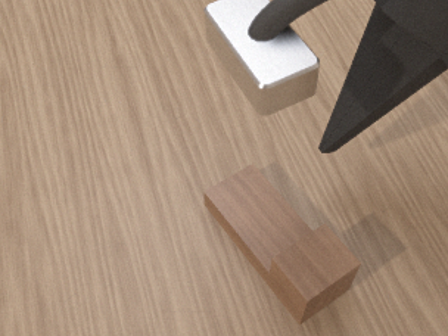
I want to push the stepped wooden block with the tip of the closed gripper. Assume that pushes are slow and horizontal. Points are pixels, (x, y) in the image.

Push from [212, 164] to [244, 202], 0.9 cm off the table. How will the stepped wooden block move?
It slides along with almost no turn.
